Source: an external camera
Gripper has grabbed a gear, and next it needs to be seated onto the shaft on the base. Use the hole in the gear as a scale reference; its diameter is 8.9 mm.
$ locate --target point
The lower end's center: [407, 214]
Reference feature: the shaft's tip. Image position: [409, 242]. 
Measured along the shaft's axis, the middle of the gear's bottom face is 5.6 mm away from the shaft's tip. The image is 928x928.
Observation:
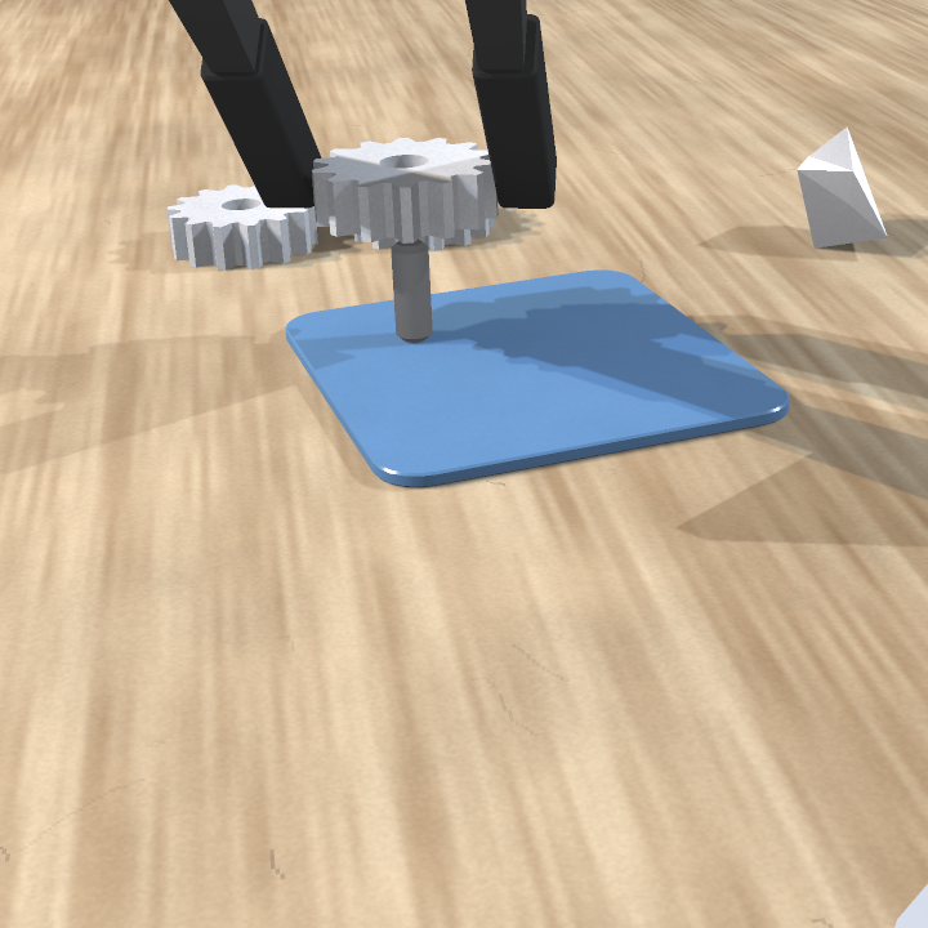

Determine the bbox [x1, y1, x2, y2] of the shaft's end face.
[396, 238, 421, 246]
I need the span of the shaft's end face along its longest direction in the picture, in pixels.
25 px
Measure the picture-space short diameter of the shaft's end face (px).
8 px
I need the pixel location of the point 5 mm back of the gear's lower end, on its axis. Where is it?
[405, 187]
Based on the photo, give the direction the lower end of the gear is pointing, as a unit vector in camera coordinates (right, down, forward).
[0.04, 0.90, 0.44]
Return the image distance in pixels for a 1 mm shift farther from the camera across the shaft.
1.7
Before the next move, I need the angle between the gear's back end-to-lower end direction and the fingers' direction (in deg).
45°
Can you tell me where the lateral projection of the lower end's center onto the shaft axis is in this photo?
[407, 212]
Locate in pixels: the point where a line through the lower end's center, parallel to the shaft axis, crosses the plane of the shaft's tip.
[408, 244]
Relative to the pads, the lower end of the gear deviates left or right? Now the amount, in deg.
0°
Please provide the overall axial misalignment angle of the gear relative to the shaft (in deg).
0°
